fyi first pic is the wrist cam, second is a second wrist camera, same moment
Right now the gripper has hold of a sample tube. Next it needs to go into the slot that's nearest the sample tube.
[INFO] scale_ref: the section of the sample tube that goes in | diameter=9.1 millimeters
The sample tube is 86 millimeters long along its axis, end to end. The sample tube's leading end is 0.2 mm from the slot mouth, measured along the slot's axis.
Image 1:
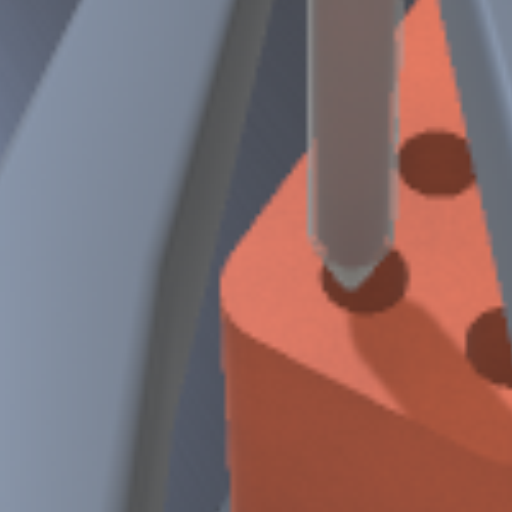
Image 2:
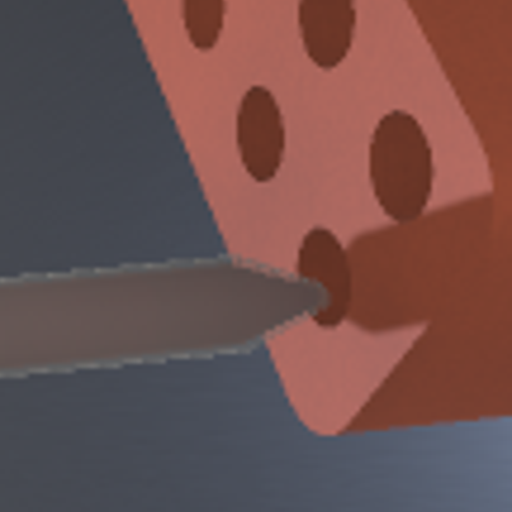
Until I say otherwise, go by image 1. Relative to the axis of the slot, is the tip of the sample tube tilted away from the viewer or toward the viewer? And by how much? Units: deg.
0.0°
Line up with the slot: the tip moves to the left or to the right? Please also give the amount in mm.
1 mm right
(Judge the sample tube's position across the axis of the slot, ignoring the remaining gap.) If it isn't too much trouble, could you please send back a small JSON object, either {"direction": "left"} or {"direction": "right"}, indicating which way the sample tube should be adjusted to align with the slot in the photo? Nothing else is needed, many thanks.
{"direction": "right"}
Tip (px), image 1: (350, 280)
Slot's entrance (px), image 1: (364, 275)
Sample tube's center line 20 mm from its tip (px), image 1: (352, 156)
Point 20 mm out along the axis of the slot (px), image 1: (367, 152)
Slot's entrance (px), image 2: (323, 278)
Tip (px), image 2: (322, 295)
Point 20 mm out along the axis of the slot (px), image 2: (119, 298)
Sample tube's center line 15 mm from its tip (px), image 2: (170, 310)
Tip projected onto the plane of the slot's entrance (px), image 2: (324, 295)
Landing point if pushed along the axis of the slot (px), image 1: (350, 280)
